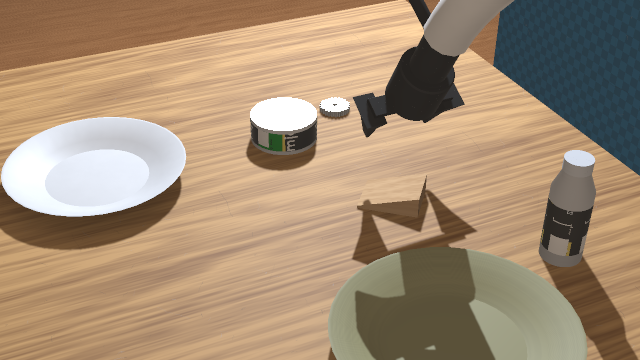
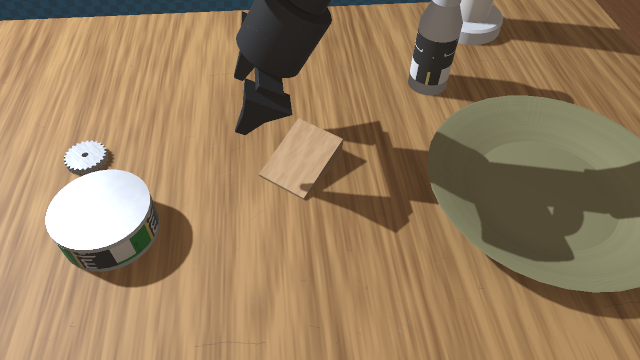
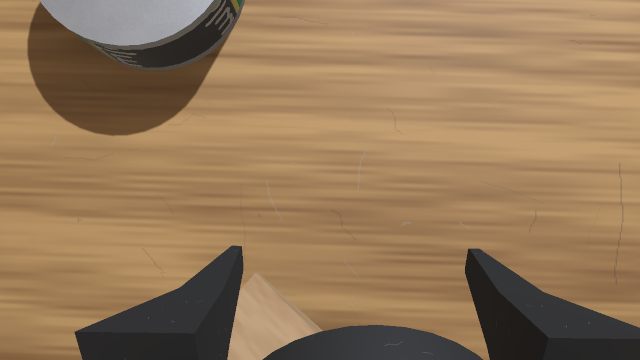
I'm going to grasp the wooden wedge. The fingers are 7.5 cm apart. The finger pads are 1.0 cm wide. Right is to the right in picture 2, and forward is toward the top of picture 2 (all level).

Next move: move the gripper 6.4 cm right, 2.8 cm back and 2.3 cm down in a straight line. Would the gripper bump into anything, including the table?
No.
